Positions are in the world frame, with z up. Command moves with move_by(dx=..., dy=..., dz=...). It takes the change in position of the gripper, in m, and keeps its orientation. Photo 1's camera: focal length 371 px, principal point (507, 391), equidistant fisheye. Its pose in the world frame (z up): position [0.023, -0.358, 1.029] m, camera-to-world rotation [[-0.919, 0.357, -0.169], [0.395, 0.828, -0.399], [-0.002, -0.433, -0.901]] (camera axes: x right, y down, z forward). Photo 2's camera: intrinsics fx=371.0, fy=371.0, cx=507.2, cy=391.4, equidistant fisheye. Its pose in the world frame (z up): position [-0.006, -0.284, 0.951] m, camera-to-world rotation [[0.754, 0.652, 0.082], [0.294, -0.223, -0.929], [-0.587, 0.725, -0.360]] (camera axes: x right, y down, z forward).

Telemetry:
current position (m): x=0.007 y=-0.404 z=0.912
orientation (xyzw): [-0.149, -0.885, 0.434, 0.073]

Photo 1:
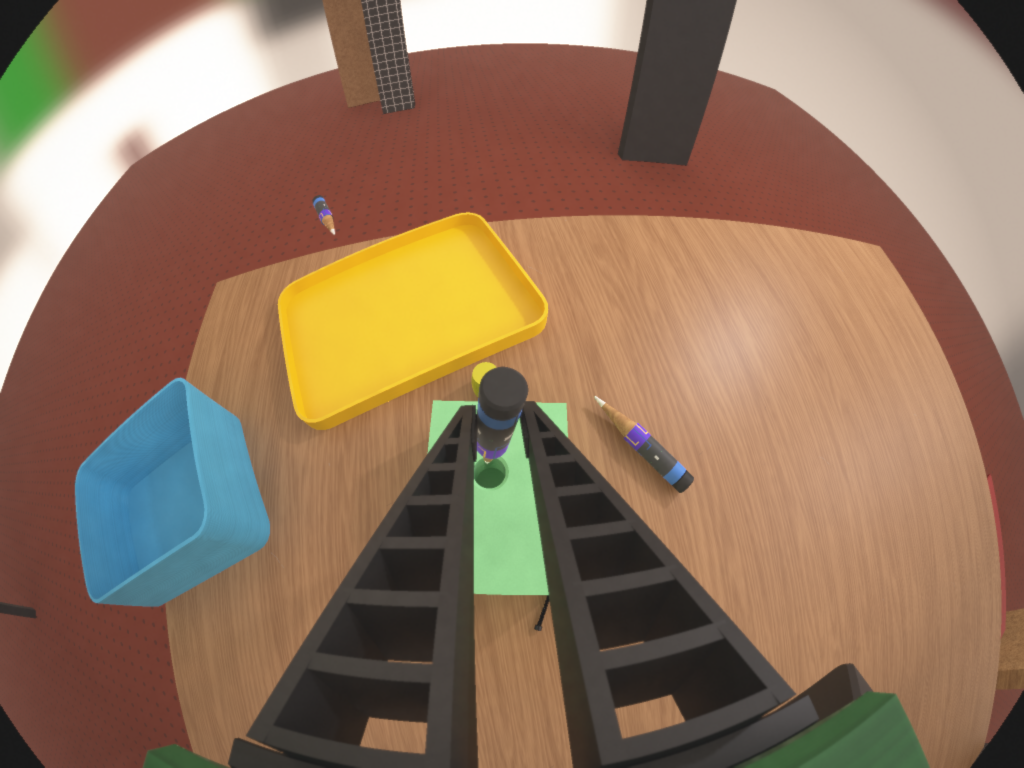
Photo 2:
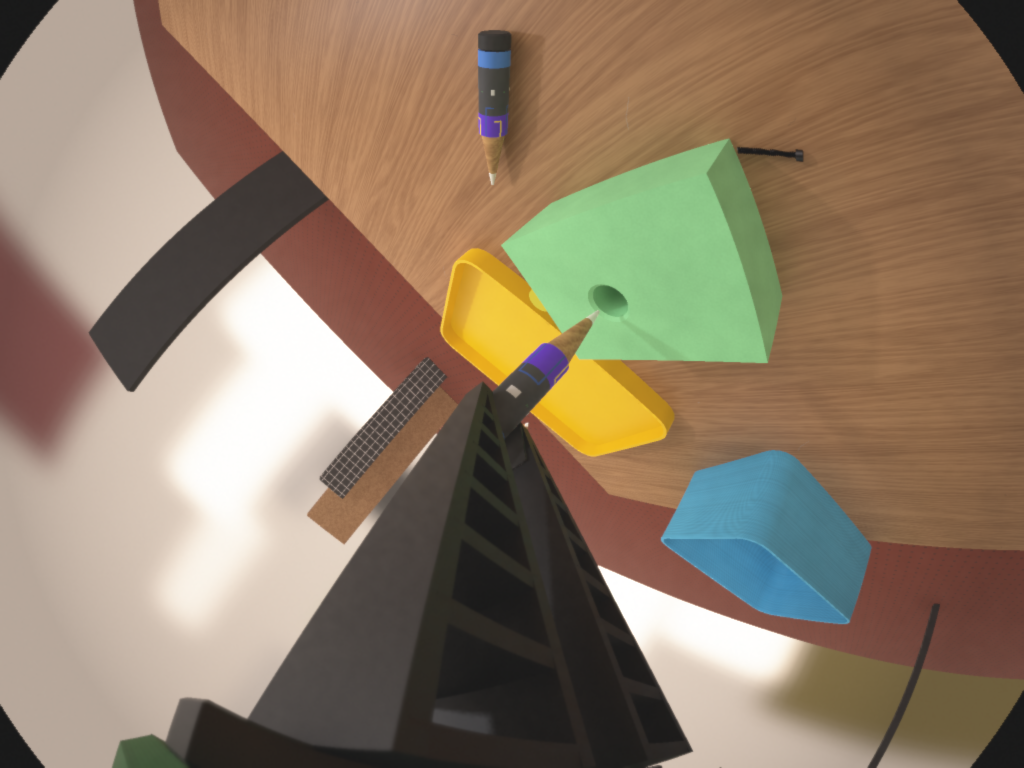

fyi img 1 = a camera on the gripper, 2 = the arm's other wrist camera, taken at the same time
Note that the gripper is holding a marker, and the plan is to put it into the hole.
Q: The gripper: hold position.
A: move_by(dx=0.000, dy=0.000, dz=0.000)
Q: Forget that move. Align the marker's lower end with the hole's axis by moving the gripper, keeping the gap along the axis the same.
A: move_by(dx=0.001, dy=0.004, dz=0.000)
